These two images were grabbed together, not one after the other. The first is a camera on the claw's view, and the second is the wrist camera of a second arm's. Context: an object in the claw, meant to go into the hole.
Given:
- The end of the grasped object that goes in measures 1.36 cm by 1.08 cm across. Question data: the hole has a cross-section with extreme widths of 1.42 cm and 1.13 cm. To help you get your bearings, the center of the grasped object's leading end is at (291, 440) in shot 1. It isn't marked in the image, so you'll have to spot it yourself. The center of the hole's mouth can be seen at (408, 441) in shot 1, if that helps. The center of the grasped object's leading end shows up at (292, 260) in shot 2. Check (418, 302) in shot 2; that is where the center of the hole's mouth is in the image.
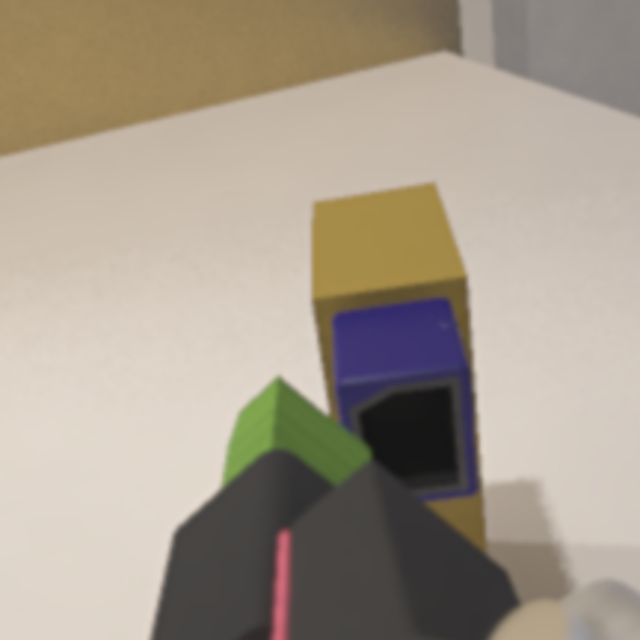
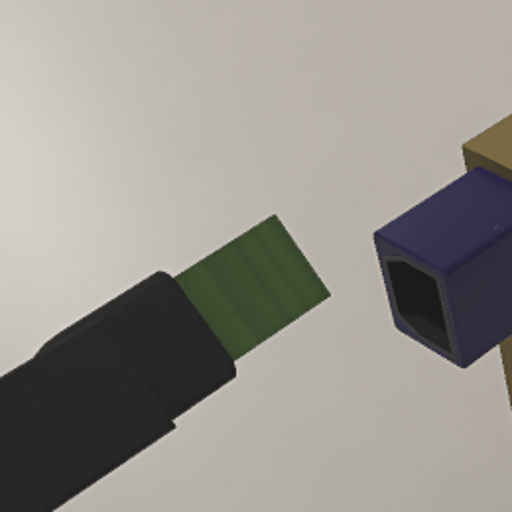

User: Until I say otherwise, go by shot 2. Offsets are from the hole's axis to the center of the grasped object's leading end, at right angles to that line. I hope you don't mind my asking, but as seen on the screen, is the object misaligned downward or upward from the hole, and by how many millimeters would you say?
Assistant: Upward, 14.8 mm
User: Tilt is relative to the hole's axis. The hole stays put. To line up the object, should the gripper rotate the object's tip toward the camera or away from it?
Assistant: Rotate the tip 3° away from the camera.
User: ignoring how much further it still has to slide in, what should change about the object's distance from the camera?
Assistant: make it closer
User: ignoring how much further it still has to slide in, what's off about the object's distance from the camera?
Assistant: it's too far
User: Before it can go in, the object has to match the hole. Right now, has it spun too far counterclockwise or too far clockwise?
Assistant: counterclockwise
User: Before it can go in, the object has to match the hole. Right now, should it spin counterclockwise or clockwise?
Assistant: clockwise
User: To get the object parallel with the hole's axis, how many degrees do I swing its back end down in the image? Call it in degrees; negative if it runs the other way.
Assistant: -1
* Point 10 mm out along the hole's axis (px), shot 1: (415, 486)
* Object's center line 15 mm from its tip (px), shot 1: (285, 523)
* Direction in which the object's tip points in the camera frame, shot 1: [0.10, -0.56, 0.82]
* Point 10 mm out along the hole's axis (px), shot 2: (364, 339)
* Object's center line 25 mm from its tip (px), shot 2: (141, 359)
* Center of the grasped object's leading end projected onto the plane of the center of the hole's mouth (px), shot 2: (349, 224)
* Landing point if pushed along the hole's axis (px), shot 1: (293, 396)
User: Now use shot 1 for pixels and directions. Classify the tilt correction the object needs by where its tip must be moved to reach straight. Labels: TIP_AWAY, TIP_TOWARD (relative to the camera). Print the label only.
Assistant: TIP_AWAY
